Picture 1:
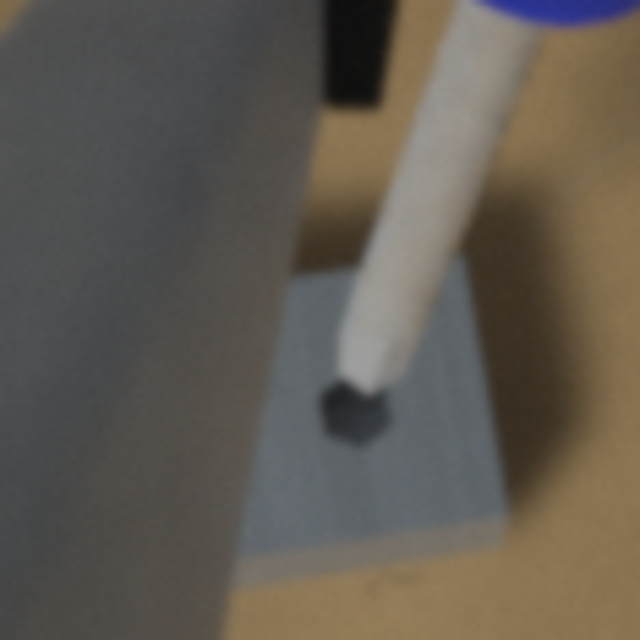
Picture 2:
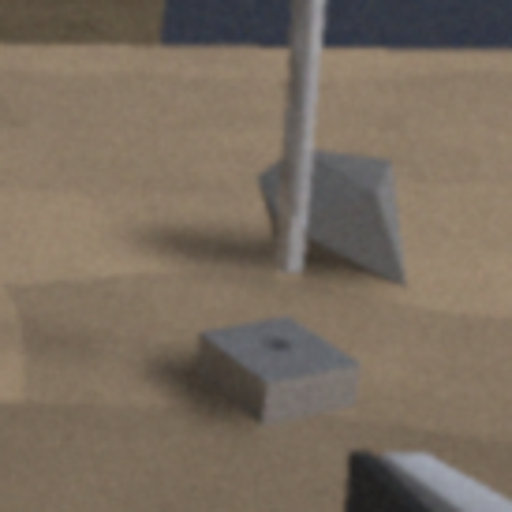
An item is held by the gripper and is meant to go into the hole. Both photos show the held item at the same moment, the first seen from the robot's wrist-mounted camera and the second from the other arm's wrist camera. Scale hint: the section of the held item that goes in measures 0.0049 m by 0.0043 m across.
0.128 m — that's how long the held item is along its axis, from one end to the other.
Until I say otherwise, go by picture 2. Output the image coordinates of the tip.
[288, 269]

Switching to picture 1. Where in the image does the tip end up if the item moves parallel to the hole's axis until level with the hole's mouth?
[364, 420]

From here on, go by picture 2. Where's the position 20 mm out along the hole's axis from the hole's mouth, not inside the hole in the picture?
[291, 236]

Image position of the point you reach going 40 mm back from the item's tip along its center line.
[306, 27]

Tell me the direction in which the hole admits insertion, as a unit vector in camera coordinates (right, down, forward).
[-0.02, 0.86, 0.51]

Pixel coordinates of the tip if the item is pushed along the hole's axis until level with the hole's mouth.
[278, 342]

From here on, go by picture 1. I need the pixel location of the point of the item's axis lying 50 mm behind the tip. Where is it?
[492, 41]

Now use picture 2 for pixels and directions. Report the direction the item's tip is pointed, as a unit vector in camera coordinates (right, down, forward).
[0.03, 0.90, 0.43]

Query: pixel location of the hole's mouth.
[275, 343]

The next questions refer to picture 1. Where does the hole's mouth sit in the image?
[356, 409]

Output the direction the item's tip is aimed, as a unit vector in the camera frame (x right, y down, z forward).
[-0.18, 0.47, 0.87]

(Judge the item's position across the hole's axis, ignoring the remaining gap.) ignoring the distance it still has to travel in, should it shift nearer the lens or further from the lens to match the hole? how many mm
further from the lens, 1 mm

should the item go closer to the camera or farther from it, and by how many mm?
farther from the camera, 1 mm

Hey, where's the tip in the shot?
[370, 358]

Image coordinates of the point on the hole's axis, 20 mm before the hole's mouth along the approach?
[364, 315]

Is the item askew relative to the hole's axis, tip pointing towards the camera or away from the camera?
towards

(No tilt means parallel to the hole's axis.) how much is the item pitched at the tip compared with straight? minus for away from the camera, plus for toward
+2°

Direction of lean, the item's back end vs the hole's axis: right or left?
right

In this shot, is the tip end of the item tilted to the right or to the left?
It's tilted to the left.

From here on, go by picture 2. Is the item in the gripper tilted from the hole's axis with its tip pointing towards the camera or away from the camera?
towards

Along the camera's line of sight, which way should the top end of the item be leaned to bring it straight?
Toward the camera
